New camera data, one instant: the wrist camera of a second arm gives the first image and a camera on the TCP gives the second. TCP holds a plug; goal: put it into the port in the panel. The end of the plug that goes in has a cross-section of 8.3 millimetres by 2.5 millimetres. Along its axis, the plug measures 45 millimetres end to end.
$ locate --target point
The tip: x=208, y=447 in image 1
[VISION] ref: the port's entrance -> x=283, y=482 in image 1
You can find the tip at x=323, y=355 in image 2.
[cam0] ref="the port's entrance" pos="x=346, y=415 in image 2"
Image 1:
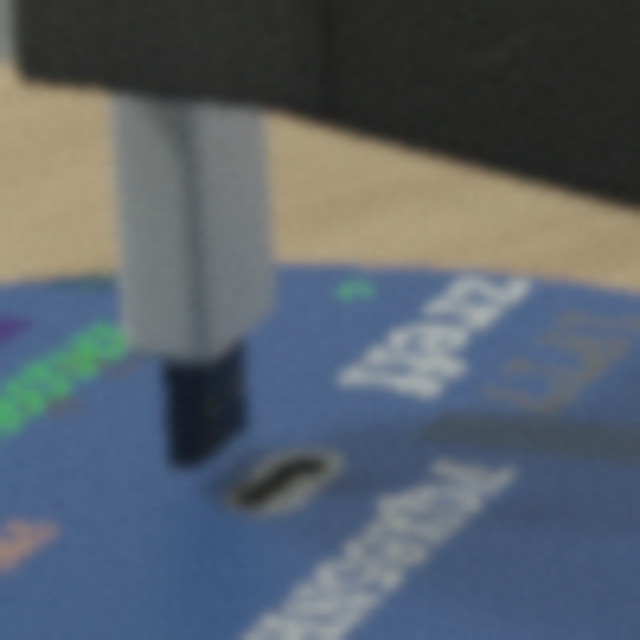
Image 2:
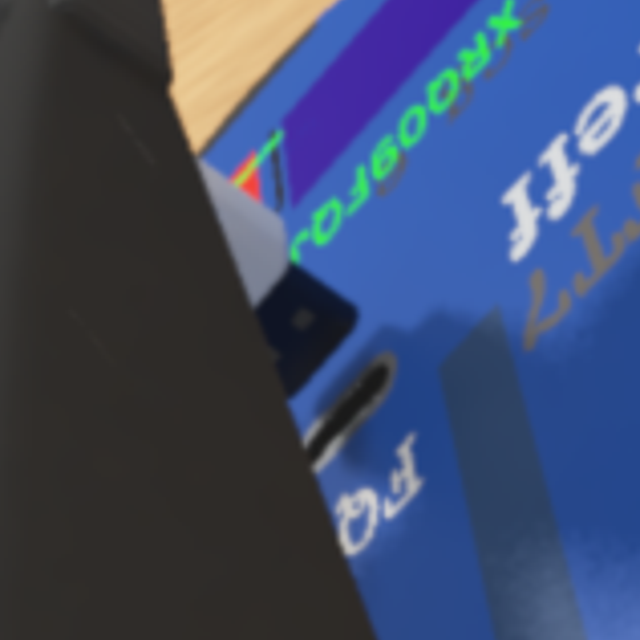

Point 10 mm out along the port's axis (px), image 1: x=274, y=315
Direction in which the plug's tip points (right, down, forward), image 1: [0.05, 0.91, 0.42]
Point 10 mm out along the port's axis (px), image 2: x=225, y=329
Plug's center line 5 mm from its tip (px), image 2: x=264, y=313
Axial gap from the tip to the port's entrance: 1.6 mm
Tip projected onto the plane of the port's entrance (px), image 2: x=341, y=368
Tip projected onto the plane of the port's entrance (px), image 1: x=210, y=473
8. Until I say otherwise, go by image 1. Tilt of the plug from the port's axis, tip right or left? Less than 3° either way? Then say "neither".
neither
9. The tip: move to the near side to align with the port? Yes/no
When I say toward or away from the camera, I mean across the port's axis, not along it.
Yes
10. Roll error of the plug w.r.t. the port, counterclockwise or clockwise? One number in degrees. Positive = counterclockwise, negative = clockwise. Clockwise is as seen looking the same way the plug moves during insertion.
2
